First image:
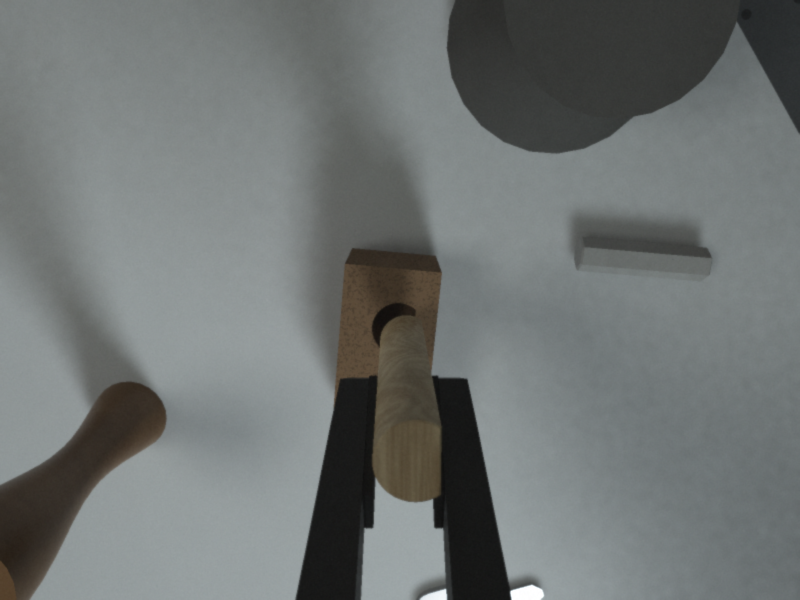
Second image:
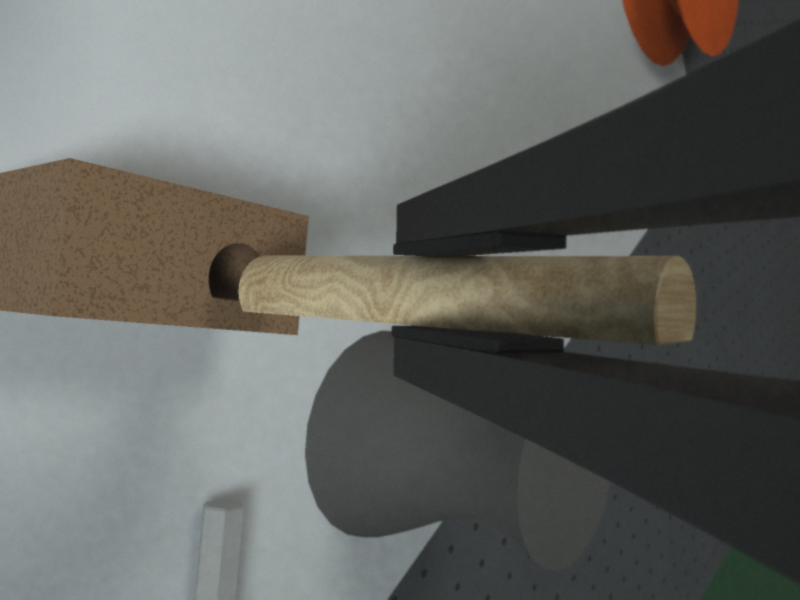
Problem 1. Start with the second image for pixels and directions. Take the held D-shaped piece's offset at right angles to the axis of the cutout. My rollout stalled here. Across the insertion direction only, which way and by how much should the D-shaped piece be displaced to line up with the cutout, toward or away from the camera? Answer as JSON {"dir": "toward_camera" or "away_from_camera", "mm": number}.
{"dir": "away_from_camera", "mm": 1}
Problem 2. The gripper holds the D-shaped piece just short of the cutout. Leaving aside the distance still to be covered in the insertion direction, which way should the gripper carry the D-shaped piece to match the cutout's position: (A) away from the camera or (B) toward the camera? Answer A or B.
A
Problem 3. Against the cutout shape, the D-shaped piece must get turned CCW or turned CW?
CW
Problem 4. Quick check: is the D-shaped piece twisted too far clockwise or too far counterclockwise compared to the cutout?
counterclockwise
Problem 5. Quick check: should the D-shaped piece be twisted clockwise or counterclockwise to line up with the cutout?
clockwise
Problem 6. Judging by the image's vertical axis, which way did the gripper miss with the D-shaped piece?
Down
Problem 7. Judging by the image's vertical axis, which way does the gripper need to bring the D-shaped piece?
Up
